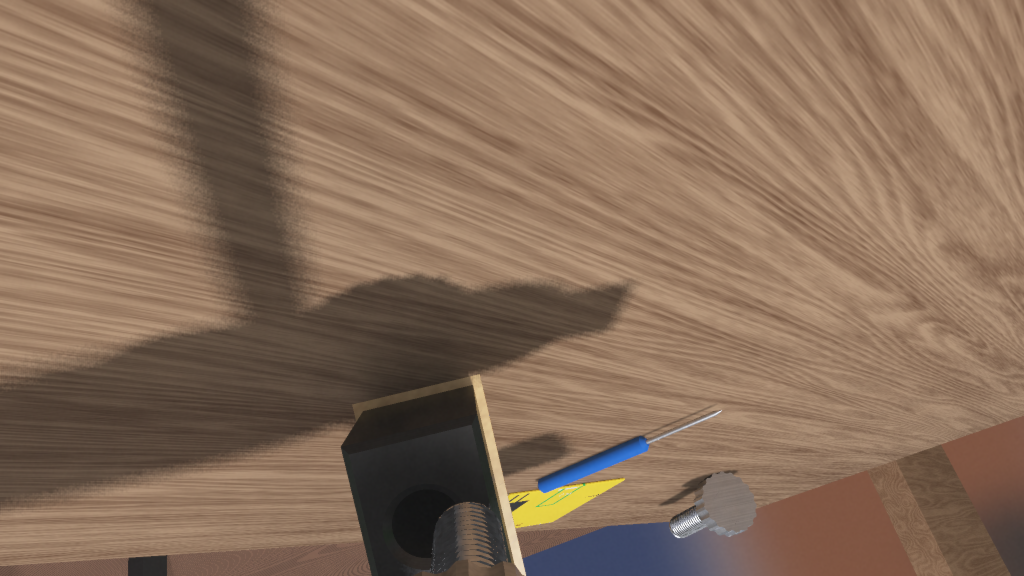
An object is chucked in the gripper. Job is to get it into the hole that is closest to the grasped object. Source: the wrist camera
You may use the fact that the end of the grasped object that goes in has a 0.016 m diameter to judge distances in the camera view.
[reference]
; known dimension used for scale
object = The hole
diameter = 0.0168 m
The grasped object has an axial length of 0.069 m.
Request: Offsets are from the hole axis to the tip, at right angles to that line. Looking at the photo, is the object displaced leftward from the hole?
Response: No

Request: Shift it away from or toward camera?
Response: Away

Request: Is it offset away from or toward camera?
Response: Toward

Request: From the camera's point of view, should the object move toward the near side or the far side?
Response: Toward the far side.
